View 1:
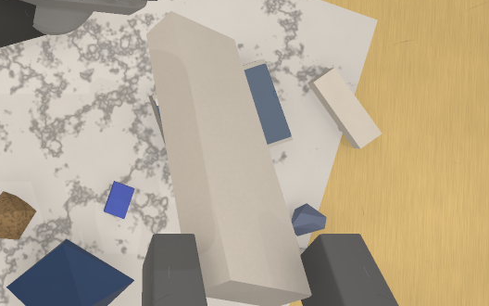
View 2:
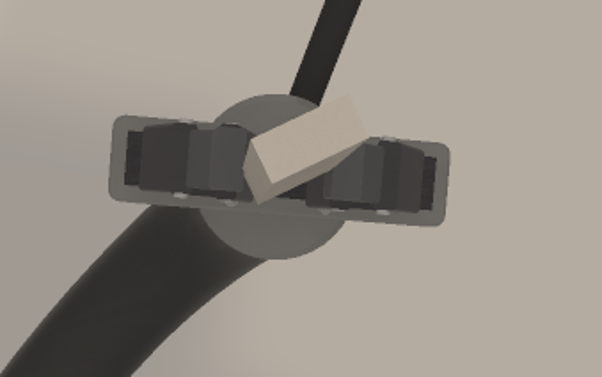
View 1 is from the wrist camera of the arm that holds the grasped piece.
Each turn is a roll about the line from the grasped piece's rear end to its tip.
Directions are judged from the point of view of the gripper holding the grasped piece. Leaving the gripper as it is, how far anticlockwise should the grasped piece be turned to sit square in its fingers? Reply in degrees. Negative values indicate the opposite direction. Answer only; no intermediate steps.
+30
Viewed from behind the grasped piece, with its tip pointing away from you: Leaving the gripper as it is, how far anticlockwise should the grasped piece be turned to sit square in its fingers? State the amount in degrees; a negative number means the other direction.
+30
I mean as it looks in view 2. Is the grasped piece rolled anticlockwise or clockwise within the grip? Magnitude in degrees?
30 degrees anticlockwise
